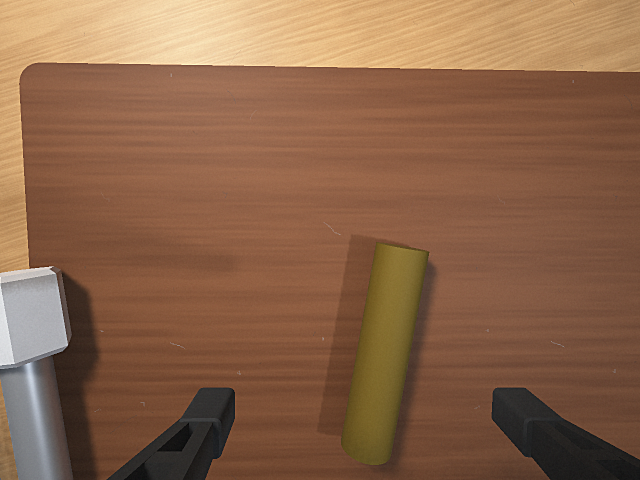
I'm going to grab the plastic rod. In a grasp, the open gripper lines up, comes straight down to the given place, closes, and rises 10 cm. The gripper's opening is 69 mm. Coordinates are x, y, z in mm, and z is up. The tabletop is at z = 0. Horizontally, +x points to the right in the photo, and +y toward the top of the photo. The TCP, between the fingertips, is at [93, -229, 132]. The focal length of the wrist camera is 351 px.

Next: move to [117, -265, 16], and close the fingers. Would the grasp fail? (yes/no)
no
